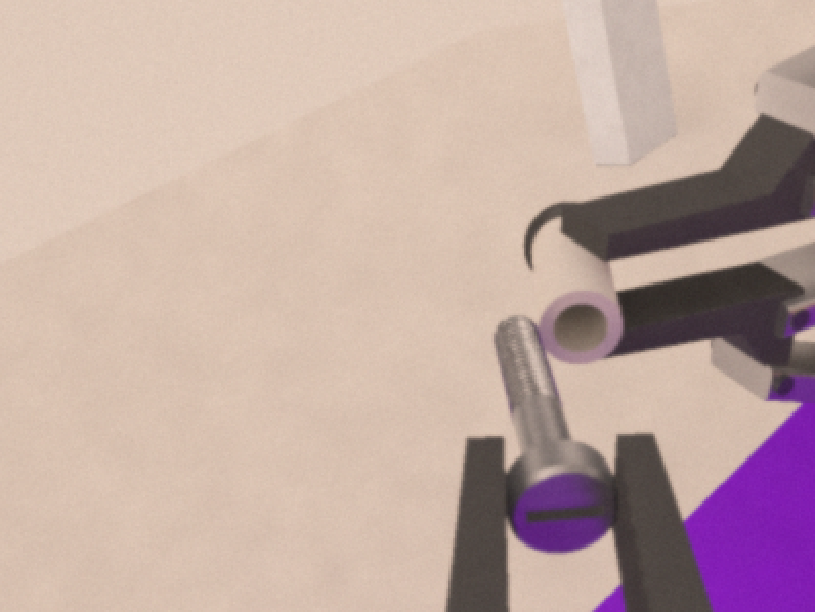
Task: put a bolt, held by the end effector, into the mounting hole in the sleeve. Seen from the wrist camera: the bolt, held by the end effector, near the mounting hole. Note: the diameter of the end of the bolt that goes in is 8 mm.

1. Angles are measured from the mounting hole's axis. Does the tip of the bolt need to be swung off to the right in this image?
Yes.

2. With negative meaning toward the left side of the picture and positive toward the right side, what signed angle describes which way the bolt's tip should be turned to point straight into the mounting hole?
+6°

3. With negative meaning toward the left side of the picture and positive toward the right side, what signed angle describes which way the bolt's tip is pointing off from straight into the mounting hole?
-6°

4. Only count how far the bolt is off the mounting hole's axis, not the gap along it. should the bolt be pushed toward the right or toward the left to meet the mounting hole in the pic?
toward the right
